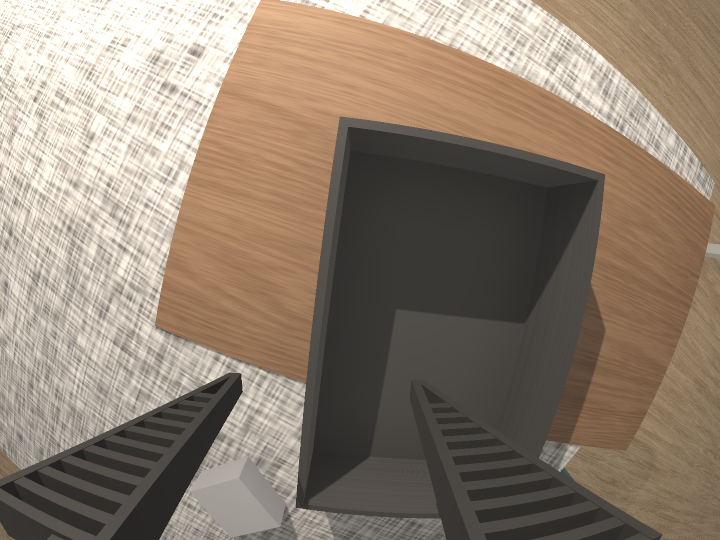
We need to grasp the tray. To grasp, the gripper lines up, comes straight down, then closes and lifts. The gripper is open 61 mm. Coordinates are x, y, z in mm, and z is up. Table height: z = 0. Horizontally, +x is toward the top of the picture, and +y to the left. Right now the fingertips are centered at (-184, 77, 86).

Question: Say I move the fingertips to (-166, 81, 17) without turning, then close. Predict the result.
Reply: It's held firmly, and lifts cleanly.

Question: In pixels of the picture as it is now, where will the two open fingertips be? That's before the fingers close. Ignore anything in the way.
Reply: (270, 295) and (385, 299)

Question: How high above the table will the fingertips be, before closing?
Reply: 17 mm

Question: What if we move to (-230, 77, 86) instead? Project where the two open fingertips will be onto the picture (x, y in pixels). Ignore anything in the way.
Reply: (256, 479) and (403, 486)

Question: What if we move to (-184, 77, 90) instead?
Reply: (237, 386) and (410, 393)

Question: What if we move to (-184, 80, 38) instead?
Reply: (264, 340) and (389, 344)

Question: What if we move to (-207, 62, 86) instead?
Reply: (286, 437) and (445, 438)

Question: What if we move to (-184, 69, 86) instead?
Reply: (263, 383) and (432, 388)

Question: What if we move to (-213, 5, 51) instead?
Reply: (419, 407) and (534, 400)

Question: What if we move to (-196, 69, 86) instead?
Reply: (264, 412) and (428, 417)

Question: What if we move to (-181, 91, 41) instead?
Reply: (241, 336) and (367, 341)
